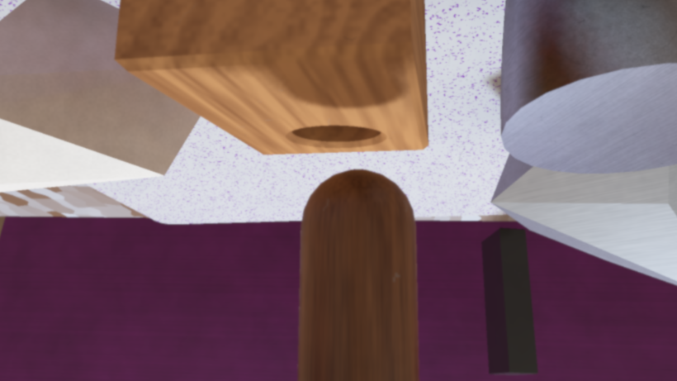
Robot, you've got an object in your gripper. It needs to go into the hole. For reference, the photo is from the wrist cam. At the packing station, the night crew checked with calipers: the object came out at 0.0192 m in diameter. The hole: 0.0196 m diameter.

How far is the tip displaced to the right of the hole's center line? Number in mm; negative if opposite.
4
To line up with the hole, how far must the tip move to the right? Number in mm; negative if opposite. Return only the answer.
-4
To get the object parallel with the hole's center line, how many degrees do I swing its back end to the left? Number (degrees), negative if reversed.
0.0
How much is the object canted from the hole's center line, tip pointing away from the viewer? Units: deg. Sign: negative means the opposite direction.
0.0
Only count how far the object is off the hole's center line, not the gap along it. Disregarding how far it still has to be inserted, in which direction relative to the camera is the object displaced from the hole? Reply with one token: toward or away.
toward
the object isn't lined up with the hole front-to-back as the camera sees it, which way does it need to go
back, away from the camera
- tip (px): (358, 170)
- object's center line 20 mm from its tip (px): (358, 292)
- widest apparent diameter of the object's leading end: 22 px
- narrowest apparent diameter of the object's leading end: 4 px
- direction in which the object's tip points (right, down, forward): [0.00, -0.98, 0.22]
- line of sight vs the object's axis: 80.4 deg
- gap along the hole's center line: 12 mm
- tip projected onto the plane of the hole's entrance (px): (358, 105)
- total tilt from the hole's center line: 0.0 deg
